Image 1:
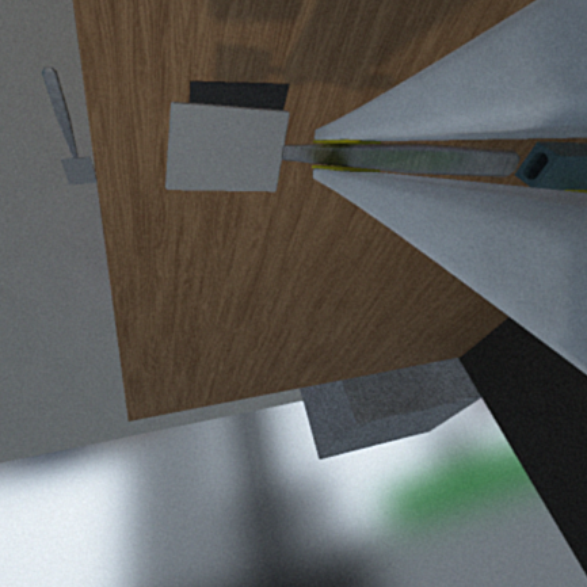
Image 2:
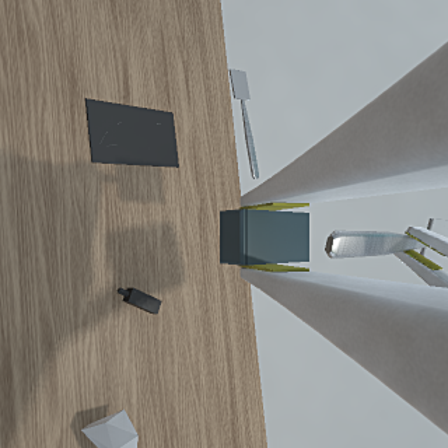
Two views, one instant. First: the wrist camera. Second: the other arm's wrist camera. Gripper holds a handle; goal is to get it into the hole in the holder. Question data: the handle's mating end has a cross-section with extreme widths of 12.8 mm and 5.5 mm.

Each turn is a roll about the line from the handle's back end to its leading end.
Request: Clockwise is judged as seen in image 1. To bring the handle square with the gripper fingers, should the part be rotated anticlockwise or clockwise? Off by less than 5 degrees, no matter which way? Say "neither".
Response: Anticlockwise
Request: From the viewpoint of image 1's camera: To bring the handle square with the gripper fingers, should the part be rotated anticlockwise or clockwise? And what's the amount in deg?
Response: Anticlockwise, 20 degrees
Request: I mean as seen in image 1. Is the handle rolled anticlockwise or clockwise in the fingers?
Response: Clockwise
